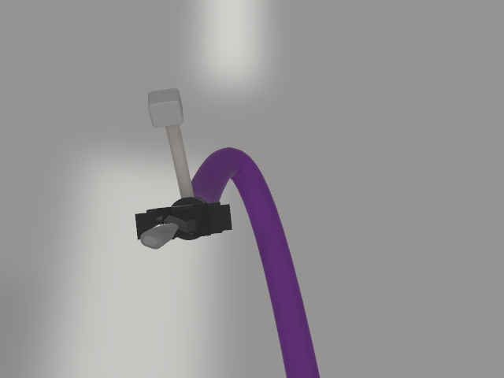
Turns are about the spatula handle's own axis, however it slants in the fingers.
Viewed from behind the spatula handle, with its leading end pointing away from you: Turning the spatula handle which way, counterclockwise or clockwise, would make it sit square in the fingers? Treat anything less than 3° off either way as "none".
Clockwise
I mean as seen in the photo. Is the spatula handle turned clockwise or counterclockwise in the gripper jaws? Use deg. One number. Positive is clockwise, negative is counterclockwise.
26.2
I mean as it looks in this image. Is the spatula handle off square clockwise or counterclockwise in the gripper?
Clockwise
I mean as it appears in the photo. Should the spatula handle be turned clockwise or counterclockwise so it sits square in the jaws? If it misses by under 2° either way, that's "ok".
Counterclockwise
